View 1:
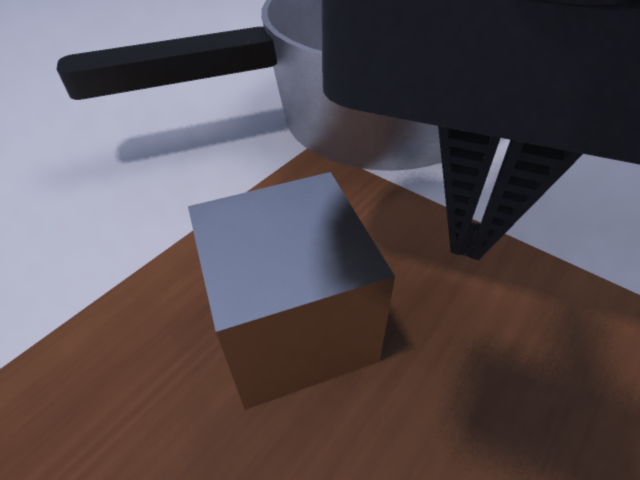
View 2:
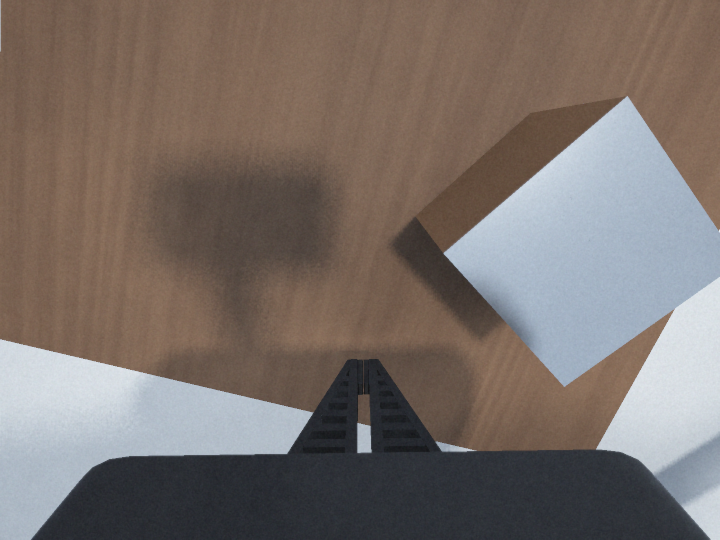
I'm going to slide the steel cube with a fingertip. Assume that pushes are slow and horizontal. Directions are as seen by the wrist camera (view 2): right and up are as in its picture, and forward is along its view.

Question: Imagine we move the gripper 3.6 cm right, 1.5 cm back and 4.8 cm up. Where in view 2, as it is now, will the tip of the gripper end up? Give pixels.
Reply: (466, 238)

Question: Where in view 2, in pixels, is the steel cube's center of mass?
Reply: (545, 234)

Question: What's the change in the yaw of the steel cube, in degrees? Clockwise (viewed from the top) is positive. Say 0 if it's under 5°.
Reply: 12

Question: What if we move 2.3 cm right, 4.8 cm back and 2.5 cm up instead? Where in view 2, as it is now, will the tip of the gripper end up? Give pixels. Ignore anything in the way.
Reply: (449, 315)

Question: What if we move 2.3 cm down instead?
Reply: (363, 424)
